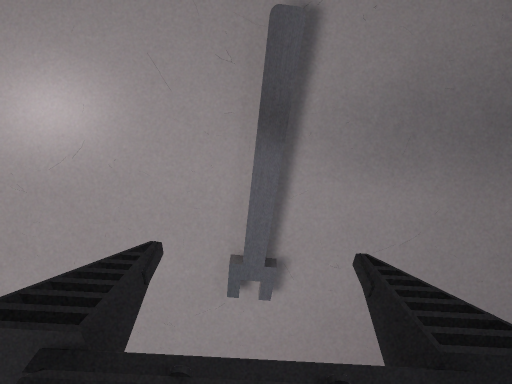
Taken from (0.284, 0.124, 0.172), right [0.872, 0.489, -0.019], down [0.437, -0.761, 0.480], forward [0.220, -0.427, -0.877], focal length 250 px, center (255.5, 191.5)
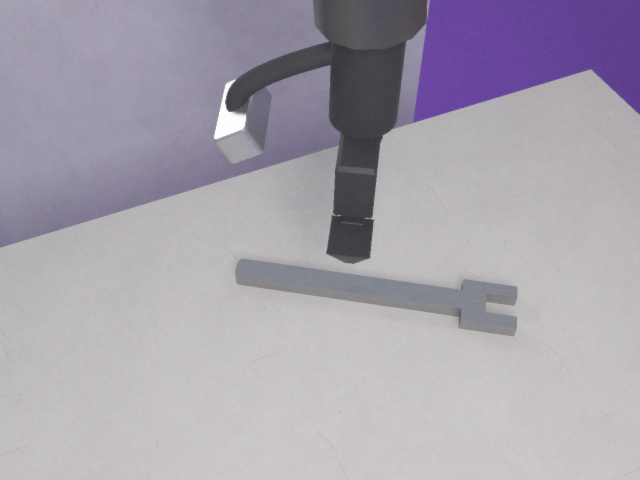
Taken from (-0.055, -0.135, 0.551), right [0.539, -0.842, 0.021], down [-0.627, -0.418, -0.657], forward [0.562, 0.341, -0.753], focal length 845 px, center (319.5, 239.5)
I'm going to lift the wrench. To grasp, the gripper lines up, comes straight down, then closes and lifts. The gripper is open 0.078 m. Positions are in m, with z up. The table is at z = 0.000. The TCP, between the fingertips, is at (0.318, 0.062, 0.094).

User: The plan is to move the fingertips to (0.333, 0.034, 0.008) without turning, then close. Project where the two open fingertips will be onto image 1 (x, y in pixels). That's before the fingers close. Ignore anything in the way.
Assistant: (208, 203) and (308, 209)

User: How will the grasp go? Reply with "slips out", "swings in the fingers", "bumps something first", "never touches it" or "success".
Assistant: success

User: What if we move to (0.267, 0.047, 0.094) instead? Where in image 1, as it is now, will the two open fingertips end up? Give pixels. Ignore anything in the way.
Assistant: (22, 221) and (224, 233)

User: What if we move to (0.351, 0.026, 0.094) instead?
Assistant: (202, 321) and (357, 330)

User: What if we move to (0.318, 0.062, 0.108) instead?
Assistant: (150, 273) and (365, 285)

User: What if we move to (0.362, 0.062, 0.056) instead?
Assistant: (257, 231) and (390, 239)
